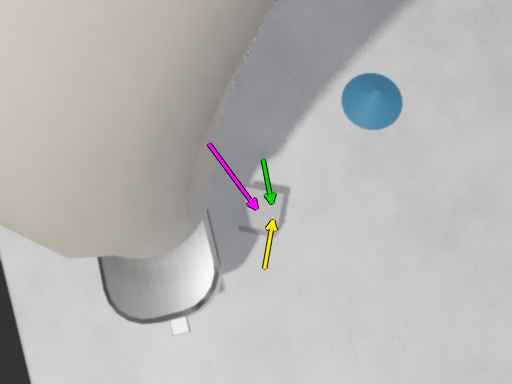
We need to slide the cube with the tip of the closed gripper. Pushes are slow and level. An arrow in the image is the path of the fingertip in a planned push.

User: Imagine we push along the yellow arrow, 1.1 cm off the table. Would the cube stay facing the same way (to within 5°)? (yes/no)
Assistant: no
